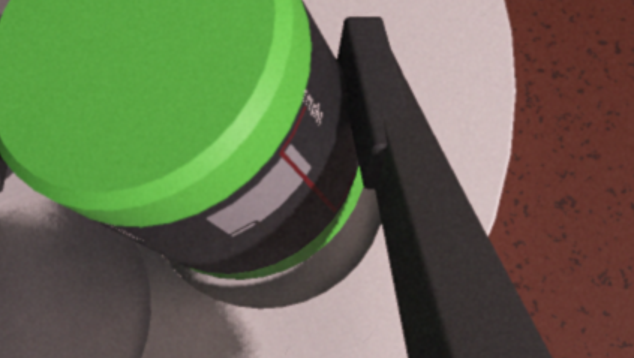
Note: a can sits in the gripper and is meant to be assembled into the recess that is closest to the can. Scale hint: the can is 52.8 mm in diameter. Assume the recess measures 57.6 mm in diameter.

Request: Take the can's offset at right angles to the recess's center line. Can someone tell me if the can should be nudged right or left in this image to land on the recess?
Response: It should be nudged right.
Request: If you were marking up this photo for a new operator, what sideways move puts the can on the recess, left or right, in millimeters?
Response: Right, 1 mm
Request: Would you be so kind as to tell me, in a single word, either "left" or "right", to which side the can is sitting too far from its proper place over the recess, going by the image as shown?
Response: left
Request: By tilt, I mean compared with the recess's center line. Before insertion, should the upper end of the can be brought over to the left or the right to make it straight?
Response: right
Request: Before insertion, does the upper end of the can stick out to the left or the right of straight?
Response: left
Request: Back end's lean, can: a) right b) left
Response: b
